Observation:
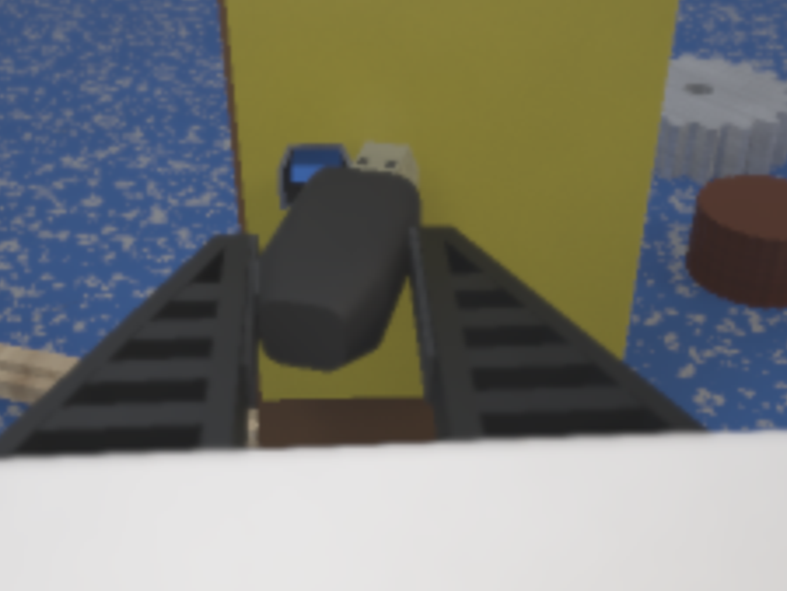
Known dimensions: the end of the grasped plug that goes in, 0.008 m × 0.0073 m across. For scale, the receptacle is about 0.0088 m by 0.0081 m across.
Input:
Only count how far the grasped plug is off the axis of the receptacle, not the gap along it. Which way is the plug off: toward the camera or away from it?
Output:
Toward the camera, 1.4 mm.

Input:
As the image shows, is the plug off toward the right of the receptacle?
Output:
Yes

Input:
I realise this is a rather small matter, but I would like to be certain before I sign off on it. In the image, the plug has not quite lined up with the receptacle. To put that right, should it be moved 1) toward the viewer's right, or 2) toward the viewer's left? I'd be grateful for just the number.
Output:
2

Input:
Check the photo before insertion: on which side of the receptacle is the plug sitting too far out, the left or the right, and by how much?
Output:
The right, 9.3 mm

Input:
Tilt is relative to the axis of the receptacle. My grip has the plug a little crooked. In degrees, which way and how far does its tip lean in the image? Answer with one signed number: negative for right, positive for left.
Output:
-16°
